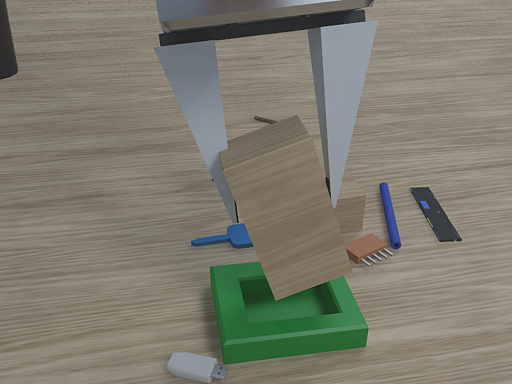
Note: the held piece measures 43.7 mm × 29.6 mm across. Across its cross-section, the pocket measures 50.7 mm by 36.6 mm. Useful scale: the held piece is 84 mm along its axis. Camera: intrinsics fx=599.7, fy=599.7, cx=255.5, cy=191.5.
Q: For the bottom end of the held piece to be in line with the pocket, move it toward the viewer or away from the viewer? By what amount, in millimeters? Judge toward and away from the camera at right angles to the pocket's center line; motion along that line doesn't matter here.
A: Away, 0.9 mm
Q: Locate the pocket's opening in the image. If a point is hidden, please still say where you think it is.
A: (287,294)
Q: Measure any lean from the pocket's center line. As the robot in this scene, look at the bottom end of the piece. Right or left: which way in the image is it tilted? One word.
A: right
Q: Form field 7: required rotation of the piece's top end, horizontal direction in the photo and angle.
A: Right, 18°
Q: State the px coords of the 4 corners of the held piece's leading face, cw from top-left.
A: (266,269), (336,243), (352,272), (276,300)
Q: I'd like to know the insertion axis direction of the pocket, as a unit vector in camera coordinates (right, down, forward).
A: [-0.01, 0.86, 0.51]
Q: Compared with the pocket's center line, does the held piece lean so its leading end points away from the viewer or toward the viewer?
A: Away
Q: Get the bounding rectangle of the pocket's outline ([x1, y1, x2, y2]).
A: [239, 270, 339, 321]
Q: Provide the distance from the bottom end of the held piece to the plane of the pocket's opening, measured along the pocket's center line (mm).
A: 18.8 mm
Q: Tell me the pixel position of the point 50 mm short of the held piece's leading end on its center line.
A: (281,197)
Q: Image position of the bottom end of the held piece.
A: (307,270)
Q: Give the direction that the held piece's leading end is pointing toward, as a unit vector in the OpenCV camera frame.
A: [0.31, 0.81, 0.50]
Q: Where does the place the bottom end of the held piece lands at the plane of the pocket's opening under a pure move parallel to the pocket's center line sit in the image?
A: (306,297)
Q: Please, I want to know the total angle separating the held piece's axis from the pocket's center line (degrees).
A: 18°
